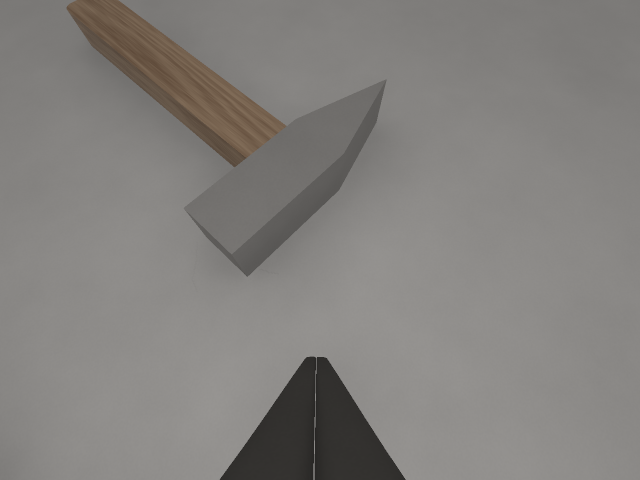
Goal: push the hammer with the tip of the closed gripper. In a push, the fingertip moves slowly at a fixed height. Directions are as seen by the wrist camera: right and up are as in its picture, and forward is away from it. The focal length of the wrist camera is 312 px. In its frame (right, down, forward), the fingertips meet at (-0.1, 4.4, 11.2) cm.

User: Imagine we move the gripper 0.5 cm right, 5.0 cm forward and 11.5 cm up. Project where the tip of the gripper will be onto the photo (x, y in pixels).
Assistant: (327, 102)

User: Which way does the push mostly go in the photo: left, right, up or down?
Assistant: up

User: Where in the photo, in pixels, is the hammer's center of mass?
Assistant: (279, 169)

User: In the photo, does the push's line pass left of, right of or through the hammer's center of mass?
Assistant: Right of it

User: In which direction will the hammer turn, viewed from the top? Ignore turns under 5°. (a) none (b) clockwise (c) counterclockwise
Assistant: c
